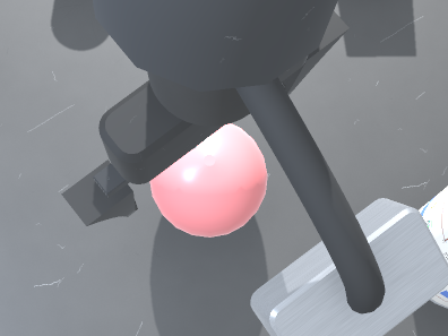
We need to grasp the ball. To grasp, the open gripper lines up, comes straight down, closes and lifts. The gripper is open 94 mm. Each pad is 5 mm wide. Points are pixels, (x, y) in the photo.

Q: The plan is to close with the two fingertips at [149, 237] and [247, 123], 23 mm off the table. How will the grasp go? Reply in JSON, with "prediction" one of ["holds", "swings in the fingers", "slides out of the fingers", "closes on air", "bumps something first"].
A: {"prediction": "holds"}
